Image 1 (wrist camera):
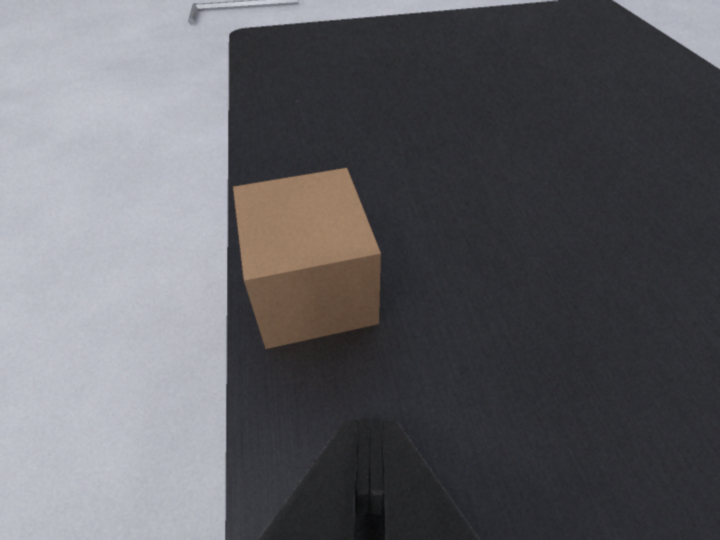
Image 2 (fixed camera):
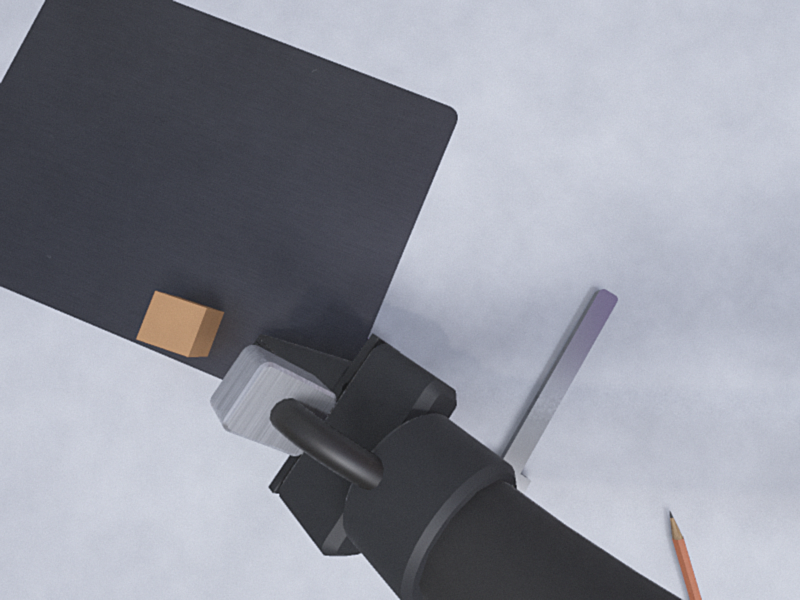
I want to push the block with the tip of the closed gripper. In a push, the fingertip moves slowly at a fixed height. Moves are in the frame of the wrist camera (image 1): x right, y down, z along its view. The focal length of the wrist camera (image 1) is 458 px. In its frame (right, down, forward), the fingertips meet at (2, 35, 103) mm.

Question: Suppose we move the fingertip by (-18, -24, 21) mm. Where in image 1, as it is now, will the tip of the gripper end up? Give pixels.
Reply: (302, 312)

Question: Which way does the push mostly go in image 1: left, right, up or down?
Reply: up

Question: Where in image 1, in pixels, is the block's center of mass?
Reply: (307, 256)

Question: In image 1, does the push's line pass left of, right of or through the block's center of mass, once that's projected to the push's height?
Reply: Left of it

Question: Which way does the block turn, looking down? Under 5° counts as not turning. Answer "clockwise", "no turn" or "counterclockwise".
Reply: clockwise
